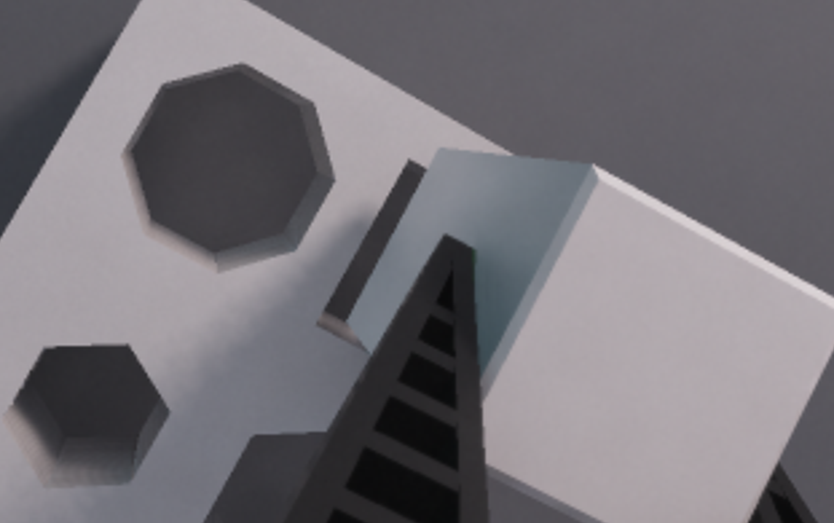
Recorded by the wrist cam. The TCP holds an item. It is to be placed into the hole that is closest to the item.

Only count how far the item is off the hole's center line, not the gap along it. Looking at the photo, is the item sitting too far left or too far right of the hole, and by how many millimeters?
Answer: Too far right, 4.2 mm

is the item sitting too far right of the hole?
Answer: yes

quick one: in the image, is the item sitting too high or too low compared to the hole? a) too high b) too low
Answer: a

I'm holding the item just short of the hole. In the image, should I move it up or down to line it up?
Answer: down
